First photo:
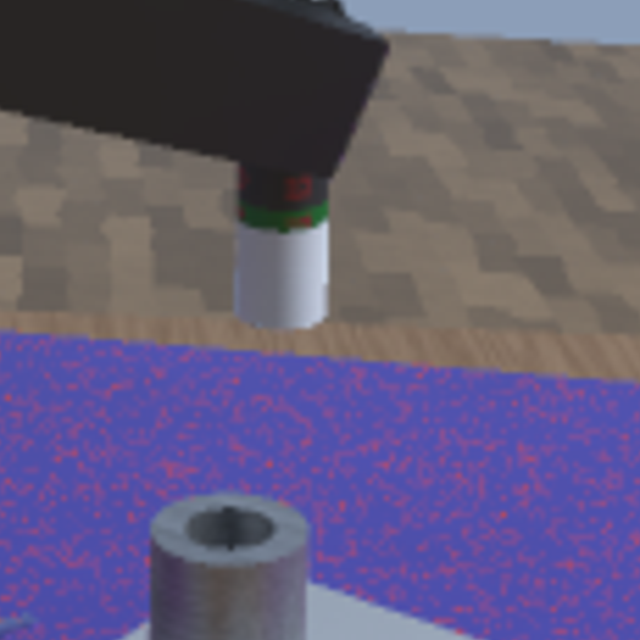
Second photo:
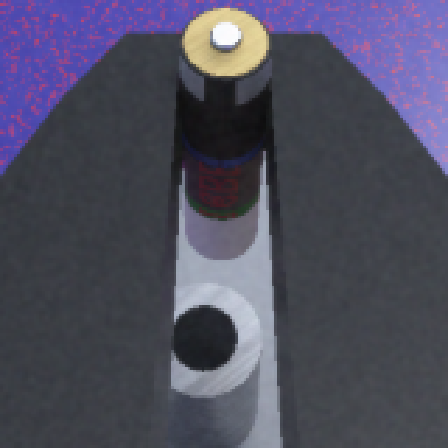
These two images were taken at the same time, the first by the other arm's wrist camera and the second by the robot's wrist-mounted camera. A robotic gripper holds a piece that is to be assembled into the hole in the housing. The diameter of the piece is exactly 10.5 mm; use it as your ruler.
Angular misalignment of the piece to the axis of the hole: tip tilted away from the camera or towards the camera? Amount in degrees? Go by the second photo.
1 degree away
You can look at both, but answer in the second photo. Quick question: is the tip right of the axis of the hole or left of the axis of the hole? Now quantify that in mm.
2.9 mm right
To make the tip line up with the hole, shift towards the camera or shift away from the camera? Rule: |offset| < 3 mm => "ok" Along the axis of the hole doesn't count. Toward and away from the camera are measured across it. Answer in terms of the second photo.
Towards
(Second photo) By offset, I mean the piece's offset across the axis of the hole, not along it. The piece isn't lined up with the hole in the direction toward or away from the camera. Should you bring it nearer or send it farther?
Nearer
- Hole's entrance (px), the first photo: (229,528)
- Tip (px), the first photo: (280,314)
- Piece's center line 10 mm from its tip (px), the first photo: (282,232)
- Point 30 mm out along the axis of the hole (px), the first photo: (235,290)
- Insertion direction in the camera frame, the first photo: [-0.04, 0.96, 0.28]
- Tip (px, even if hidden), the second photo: (220,228)
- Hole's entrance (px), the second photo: (204,337)
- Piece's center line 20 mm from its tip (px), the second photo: (222,154)
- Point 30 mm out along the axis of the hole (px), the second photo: (201,249)
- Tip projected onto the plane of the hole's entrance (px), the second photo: (221,310)
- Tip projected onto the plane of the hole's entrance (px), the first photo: (273,534)
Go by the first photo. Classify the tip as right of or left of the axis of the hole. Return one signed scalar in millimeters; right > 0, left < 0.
+5.1
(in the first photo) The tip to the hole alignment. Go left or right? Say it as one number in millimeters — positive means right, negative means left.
-5.1
